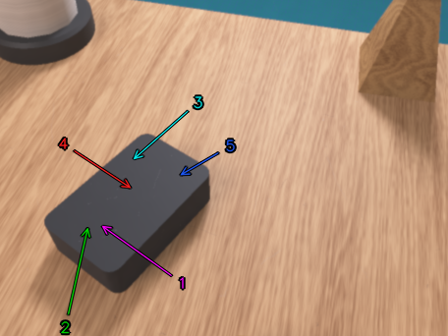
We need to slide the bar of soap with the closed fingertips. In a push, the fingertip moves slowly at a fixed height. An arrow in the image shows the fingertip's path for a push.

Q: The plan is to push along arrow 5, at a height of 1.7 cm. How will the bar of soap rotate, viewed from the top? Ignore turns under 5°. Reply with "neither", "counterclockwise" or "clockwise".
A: neither
